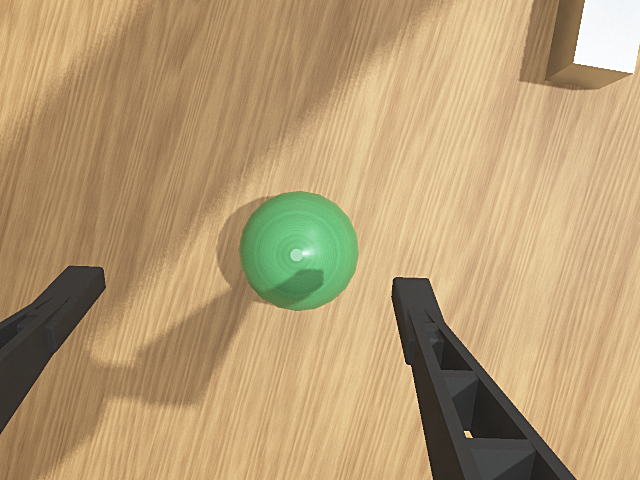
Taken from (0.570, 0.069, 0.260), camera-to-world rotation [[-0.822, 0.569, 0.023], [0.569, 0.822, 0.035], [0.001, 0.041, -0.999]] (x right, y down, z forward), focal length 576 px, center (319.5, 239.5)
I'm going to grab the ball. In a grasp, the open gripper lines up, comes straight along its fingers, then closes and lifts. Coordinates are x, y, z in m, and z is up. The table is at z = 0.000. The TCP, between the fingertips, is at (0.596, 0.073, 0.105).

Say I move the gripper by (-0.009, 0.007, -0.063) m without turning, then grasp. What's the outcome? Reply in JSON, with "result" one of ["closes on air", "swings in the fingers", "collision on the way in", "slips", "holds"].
{"result": "slips"}

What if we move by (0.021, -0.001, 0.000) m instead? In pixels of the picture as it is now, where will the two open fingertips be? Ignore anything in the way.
(40, 320) and (325, 330)
